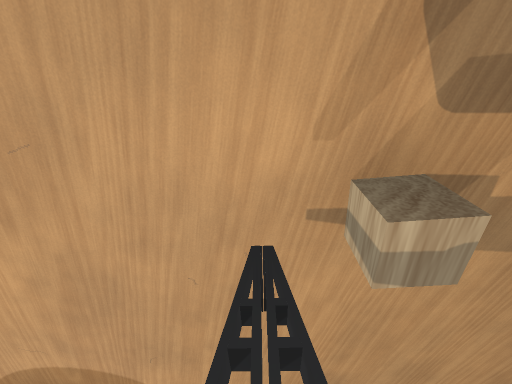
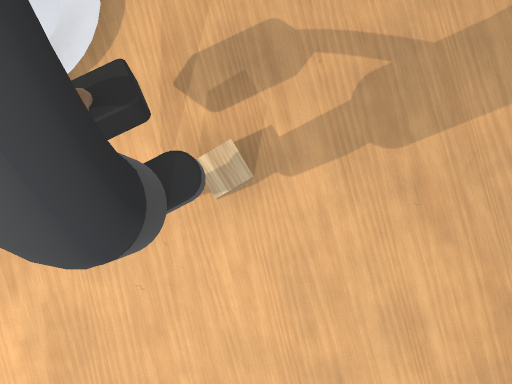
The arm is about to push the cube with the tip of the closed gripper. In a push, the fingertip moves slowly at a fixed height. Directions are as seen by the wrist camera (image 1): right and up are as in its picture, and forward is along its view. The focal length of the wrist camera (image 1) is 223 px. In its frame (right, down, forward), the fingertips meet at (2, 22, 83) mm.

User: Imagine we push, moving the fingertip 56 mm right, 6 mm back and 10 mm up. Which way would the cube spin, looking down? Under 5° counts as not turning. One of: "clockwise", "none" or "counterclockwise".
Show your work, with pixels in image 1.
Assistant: The push goes from (262, 251) to (424, 227).
In image 1, it goes mostly right.
The center of mass is at (400, 228). Projected to the push's height, it's at (416, 246).
The push's line passes above the center of mass.
Pushing right, above the center of mass, turns it clockwise.
Answer: clockwise

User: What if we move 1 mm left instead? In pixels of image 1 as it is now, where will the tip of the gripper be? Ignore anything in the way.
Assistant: (260, 251)

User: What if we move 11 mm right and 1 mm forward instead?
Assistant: (292, 251)

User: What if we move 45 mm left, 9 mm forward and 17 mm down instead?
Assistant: (152, 286)

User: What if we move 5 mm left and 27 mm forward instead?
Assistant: (250, 236)

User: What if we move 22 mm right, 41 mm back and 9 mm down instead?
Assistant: (383, 356)
